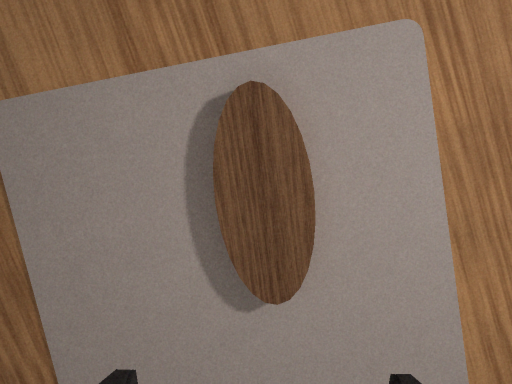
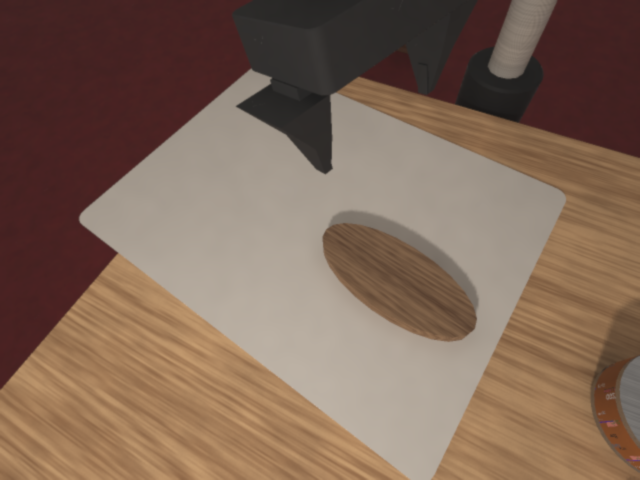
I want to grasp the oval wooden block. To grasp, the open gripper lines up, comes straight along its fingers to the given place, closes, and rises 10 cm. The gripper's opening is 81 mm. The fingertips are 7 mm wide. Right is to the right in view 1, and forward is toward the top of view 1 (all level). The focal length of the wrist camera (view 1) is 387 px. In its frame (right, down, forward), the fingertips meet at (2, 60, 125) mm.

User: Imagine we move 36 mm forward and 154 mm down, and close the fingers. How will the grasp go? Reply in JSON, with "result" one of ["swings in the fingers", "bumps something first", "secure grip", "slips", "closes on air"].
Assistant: {"result": "secure grip"}

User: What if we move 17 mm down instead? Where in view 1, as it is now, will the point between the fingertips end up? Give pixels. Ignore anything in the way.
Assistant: (262, 350)

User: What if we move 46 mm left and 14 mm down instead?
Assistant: (134, 354)

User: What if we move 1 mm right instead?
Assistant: (264, 378)

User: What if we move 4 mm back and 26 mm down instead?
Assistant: (262, 348)

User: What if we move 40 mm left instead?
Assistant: (138, 377)

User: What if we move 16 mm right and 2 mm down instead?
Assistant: (310, 375)
